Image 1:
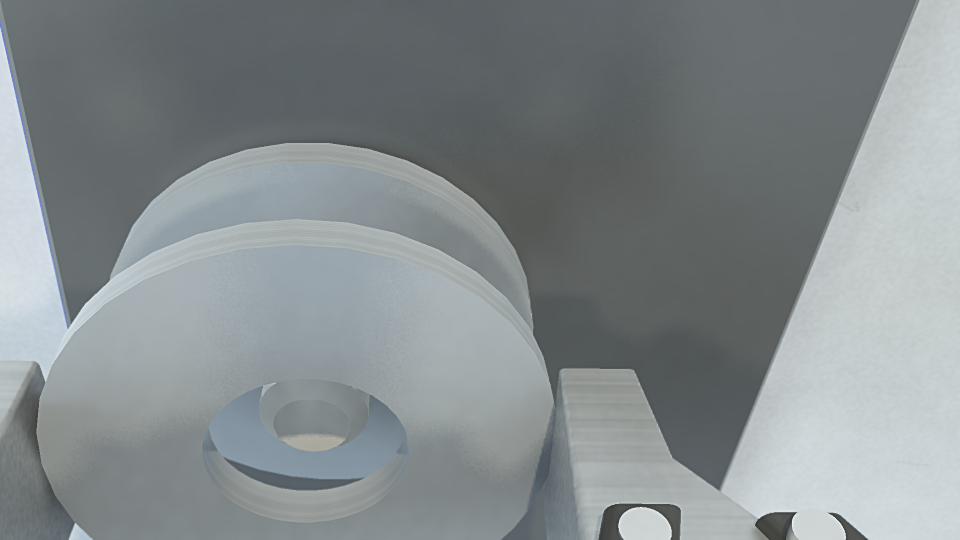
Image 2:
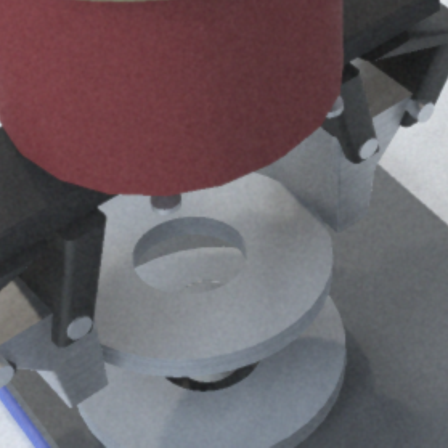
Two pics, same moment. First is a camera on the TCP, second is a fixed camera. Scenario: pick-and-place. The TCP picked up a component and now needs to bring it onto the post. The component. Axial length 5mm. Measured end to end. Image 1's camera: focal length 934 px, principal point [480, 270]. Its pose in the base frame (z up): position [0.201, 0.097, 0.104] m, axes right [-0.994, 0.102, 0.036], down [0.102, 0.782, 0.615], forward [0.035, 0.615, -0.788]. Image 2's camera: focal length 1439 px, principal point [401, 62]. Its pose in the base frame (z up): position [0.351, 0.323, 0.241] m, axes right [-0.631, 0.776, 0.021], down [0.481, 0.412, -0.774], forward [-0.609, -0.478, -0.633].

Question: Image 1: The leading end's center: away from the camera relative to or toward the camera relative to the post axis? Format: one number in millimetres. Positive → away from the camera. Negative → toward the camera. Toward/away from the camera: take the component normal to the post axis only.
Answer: -4.3
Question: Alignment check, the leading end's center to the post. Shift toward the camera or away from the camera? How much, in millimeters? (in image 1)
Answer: Away, 4.3 mm
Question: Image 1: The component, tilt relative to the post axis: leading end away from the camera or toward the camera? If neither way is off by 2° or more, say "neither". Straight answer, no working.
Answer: Away
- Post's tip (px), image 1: [312, 425]
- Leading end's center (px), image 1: [309, 424]
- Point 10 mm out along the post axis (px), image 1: [302, 493]
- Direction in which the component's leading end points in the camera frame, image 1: [-0.11, -0.58, 0.81]
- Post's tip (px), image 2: [204, 298]
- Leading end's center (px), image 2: [191, 272]
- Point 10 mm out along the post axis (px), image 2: [200, 263]
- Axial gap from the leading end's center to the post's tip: 3.7 mm
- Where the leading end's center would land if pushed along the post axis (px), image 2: [192, 285]
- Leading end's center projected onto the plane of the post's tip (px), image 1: [312, 400]
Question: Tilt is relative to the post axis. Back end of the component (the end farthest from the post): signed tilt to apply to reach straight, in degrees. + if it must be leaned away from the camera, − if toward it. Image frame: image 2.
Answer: -4°
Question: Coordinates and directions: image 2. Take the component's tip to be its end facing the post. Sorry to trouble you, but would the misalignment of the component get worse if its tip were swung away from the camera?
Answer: No
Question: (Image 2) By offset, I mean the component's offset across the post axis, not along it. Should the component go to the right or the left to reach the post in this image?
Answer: The right
